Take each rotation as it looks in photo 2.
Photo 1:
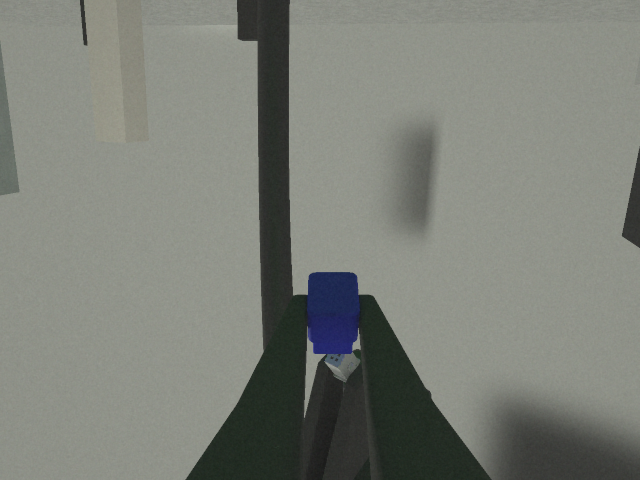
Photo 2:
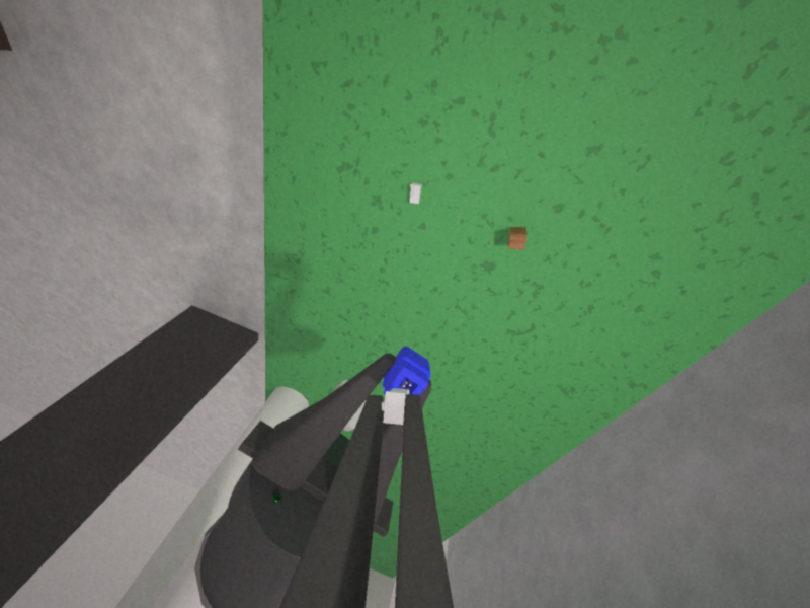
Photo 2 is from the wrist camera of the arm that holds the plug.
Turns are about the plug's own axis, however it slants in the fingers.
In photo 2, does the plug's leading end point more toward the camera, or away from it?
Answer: Away
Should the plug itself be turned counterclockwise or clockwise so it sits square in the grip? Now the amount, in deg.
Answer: Counterclockwise, 6°
